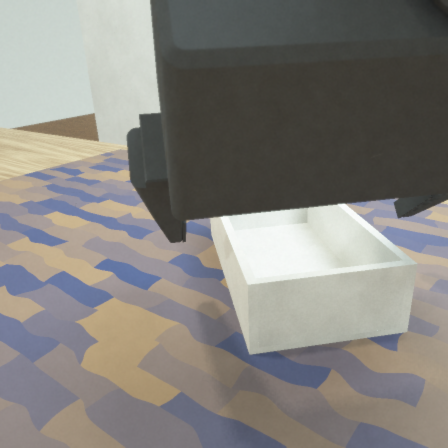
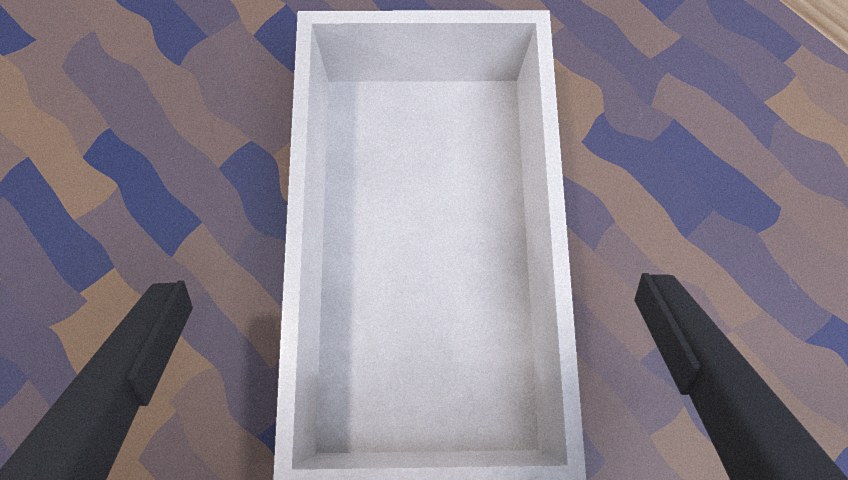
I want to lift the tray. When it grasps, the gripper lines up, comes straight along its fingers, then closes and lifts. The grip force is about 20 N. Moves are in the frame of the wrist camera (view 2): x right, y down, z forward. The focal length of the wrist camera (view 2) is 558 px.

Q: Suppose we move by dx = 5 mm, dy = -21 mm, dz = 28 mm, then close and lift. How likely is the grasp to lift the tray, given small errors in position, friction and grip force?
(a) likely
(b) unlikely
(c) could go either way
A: a
